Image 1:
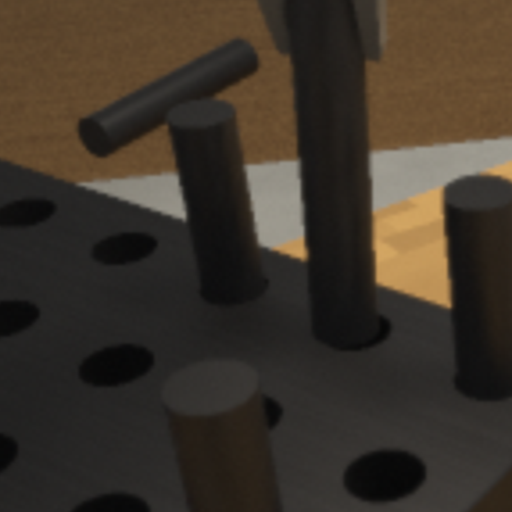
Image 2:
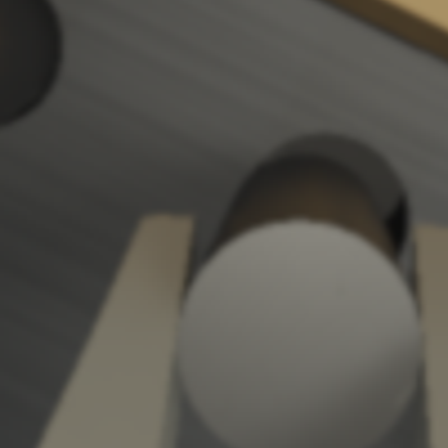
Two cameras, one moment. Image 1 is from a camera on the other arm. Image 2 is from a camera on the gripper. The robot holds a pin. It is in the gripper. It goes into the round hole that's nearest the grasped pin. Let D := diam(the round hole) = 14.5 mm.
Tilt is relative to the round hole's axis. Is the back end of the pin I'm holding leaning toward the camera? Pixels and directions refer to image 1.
No.
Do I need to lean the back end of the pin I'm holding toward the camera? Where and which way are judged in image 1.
Yes.
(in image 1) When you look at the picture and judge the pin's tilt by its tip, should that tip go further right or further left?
The tip should go further right.
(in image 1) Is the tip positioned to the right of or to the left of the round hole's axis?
Left
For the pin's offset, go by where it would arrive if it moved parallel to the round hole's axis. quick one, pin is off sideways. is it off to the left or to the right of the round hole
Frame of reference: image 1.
to the left
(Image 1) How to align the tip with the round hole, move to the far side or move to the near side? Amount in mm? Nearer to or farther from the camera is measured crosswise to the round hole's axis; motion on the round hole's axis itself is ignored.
0.6 mm to the far side
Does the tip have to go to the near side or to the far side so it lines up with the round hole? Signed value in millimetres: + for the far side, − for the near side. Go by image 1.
0.6
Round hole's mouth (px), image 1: [355, 330]
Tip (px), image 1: [345, 330]
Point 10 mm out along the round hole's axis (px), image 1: [350, 288]
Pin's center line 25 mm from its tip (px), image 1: [338, 215]
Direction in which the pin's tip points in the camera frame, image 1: [-0.03, 0.86, 0.51]
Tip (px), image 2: [303, 232]
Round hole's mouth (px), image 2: [324, 217]
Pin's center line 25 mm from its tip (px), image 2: [302, 261]
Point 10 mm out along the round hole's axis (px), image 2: [320, 238]
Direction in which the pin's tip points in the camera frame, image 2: [0.04, 0.05, 1.00]
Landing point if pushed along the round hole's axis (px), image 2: [303, 230]
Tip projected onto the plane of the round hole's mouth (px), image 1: [345, 333]
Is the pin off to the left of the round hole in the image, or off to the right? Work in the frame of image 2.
It's off to the left.
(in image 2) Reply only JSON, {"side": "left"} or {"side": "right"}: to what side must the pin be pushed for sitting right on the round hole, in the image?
{"side": "right"}
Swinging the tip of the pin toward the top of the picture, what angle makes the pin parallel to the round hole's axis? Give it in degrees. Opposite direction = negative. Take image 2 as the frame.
5
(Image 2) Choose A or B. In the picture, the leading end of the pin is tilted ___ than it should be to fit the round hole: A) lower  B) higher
A
